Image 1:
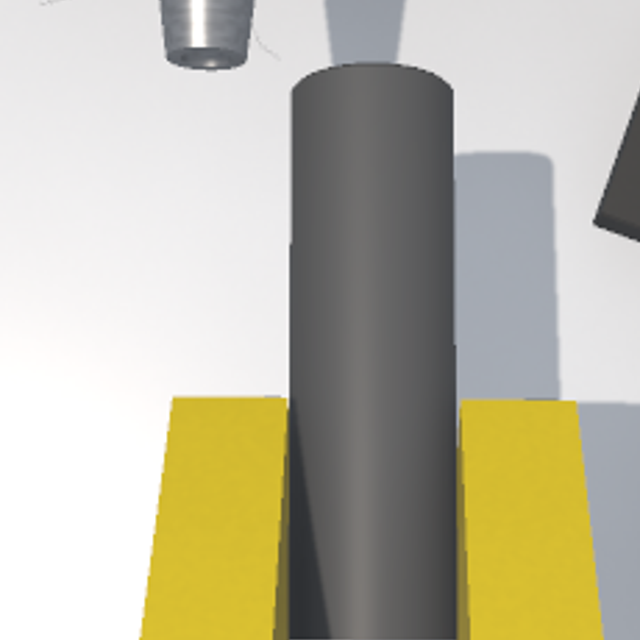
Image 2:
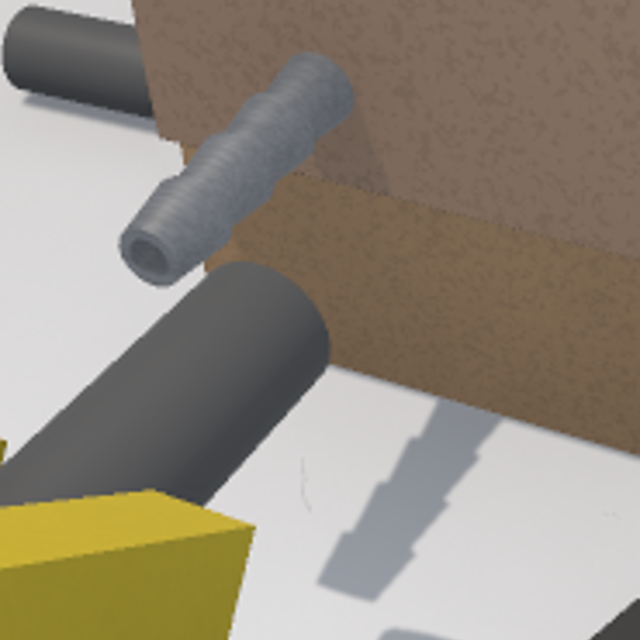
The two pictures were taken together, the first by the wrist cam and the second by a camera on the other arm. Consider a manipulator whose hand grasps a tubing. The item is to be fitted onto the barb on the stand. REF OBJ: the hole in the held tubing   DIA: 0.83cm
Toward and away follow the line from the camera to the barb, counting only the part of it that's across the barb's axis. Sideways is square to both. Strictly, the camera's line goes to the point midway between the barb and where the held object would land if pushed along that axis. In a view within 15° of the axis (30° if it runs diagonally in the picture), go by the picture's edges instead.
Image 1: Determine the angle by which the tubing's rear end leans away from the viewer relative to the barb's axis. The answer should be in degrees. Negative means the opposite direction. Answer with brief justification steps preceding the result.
If it were straight, the tubing would be seen about 75° from end-on
It's seen about 70° from end-on
Its rear end leans 75 - 70 = 5° toward the viewer, so its leading end points away from the viewer
Answer: -5
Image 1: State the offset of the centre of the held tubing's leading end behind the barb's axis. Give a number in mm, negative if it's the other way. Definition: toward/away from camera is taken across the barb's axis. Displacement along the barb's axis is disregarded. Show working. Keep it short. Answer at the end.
Image 1: leading end at (372, 91), barb at (206, 58)
Image 2: leading end at (266, 324), barb at (148, 258)
Let g be the gap along the axis, d the offset away from image 1's camera, and s the offset to the right in image 1
s ≈ 12.7 mm
In image 1 it looks 2.0 mm out along the axis: 0.96 g + 0.28 d - 0.02 s = 2.0
In image 2 it looks 10.6 mm across the axis (right is positive): 0.63 d + 0.78 s = 10.6
Solving: g = 2.0 mm, d = 1.1 mm
Answer: 1.1
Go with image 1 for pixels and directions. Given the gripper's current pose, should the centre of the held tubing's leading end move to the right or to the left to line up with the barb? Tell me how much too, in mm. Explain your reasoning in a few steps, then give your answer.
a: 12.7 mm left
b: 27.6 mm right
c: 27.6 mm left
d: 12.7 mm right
Leading end at (372, 91), barb at (206, 58)
Gap along the axis ≈ 1.9 mm
Pushed straight on, it lands at (372, 66)
Its miss has a component of 166.0 px to the right
Scale that way ≈ 13.07 px/mm
Offset = 166.0 / 13.07 = 12.7 mm
Answer: a
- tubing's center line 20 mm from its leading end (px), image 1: (372, 346)
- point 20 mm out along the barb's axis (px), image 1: (203, 320)
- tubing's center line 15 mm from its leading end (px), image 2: (162, 429)
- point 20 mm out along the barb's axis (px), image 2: (1, 406)
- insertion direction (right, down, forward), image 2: [0.43, -0.60, 0.67]
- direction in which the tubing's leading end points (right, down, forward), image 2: [0.43, -0.53, 0.73]
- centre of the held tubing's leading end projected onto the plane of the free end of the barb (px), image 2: (278, 310)
